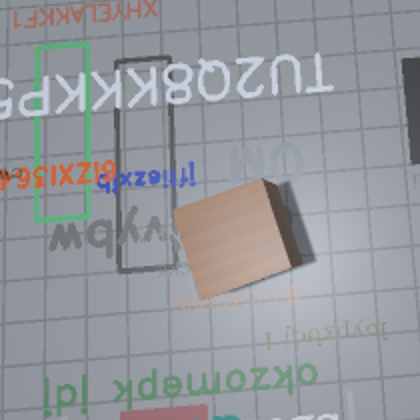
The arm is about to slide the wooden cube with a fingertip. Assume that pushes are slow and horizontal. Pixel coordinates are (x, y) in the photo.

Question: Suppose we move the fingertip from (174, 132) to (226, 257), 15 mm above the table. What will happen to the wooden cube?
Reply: It slides, and turns counterclockwise by about 65° (seen from above).
